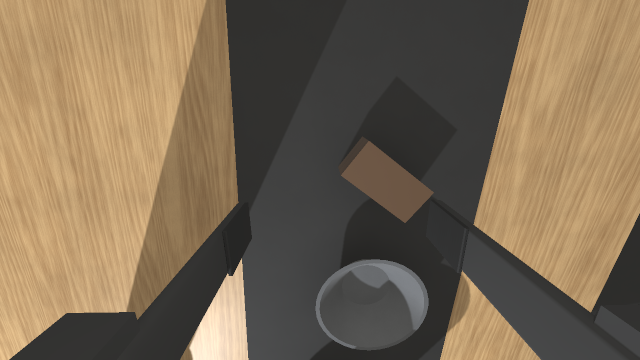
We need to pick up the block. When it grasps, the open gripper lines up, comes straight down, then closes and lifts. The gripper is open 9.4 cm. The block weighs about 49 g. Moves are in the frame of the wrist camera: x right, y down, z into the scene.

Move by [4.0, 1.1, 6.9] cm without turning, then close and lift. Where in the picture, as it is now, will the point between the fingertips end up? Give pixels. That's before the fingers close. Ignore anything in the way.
[381, 218]

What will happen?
It slips out as the fingers close.

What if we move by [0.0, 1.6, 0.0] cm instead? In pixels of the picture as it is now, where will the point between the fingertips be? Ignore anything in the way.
[339, 250]

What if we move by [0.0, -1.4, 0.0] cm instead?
[339, 192]

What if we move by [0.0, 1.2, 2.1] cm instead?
[336, 233]

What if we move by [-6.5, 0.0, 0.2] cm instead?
[217, 218]

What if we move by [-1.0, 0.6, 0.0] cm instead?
[319, 230]

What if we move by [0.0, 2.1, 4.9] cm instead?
[333, 237]

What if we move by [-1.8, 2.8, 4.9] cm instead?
[309, 246]

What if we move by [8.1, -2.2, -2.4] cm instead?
[532, 176]
